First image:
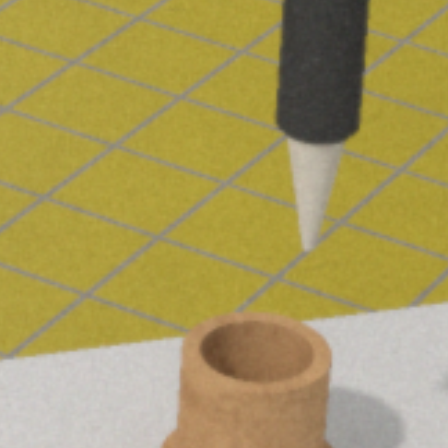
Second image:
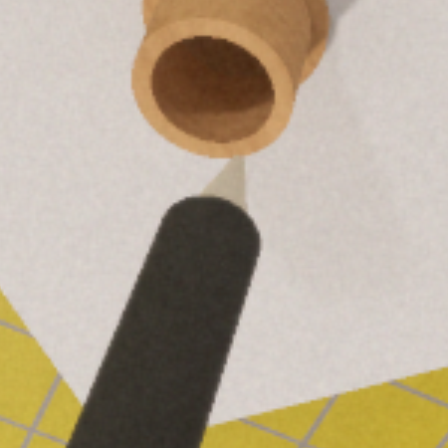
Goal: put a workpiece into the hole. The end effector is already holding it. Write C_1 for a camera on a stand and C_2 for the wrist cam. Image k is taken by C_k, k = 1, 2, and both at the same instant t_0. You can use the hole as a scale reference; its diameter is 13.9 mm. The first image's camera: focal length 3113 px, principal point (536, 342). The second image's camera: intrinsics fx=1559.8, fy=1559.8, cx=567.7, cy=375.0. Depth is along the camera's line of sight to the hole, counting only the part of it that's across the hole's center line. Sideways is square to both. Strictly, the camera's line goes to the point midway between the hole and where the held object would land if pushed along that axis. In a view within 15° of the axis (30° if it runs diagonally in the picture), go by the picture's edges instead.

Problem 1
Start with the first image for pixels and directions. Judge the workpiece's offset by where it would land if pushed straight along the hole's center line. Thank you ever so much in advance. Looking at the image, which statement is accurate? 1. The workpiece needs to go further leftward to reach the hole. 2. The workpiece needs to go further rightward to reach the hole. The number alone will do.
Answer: 1
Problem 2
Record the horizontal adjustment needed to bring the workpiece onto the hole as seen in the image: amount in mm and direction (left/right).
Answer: 5.2 mm left
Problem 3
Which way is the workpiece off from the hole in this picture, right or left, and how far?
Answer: Right, 5.2 mm
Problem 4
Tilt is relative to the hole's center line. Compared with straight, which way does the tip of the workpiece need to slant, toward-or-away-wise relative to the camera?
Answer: Away from the camera
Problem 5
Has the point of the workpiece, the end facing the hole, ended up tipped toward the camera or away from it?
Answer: Toward the camera
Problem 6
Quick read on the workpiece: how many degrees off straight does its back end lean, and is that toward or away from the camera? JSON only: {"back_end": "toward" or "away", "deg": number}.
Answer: {"back_end": "away", "deg": 5}
